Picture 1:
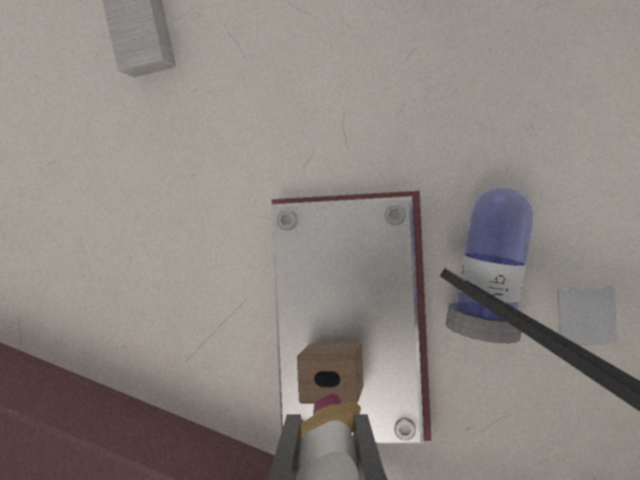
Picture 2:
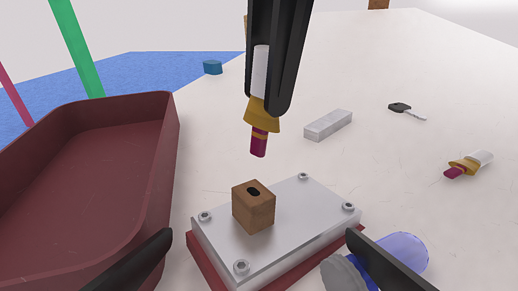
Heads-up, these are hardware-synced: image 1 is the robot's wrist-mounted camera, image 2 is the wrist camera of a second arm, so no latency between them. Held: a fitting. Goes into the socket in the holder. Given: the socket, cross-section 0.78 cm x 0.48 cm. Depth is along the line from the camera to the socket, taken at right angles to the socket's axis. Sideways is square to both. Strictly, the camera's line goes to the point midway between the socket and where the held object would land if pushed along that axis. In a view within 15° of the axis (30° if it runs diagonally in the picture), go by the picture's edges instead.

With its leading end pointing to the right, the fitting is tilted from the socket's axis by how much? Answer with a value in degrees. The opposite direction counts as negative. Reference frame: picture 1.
-8
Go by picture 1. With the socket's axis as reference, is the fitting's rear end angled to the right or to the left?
Right
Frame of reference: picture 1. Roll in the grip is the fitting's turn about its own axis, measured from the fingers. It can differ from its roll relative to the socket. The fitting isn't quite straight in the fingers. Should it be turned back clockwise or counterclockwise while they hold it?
It should be turned back clockwise, 26 degrees.
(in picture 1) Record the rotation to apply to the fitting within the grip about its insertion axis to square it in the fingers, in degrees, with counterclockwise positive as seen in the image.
-26°
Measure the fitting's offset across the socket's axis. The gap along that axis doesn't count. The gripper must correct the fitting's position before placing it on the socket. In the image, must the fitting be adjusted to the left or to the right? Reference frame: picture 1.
To the left
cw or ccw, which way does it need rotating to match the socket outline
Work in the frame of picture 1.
cw
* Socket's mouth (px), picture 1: (327, 379)
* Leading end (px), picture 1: (327, 404)
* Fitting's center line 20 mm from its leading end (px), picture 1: (327, 432)
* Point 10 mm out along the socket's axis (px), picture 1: (321, 388)
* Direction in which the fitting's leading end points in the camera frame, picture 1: [0.00, 0.00, 1.00]
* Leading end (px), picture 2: (257, 153)
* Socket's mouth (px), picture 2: (253, 191)
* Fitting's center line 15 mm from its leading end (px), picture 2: (261, 122)
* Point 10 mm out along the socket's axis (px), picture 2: (253, 173)
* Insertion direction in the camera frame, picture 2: [-0.03, 0.89, 0.45]
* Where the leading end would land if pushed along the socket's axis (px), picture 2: (256, 195)
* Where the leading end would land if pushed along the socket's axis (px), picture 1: (339, 381)
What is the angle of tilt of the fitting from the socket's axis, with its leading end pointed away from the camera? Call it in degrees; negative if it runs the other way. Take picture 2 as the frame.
+8
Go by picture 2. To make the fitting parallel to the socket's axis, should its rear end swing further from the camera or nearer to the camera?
Further
